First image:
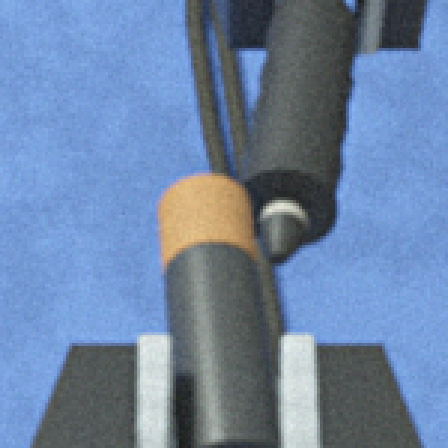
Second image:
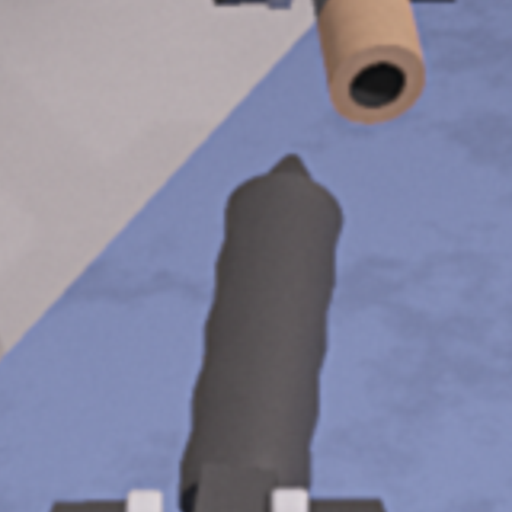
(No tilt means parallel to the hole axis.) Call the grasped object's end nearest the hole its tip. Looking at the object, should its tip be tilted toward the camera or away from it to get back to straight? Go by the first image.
away
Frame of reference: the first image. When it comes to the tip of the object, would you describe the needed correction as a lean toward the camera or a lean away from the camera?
Away
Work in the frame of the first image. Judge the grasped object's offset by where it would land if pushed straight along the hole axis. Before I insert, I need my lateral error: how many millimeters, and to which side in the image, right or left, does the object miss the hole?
5.2 mm, right
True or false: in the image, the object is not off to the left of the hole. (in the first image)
True
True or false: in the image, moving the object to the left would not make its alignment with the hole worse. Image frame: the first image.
True
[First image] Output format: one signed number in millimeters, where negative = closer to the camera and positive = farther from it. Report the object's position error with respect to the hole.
6.7
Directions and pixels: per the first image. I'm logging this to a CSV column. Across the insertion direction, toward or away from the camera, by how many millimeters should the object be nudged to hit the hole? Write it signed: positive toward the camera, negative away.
6.7
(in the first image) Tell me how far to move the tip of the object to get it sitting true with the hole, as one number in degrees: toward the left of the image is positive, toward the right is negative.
-12.7°
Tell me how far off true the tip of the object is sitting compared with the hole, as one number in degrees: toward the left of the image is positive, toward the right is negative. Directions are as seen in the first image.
12.7°
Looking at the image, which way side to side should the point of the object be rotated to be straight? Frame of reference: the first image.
Right
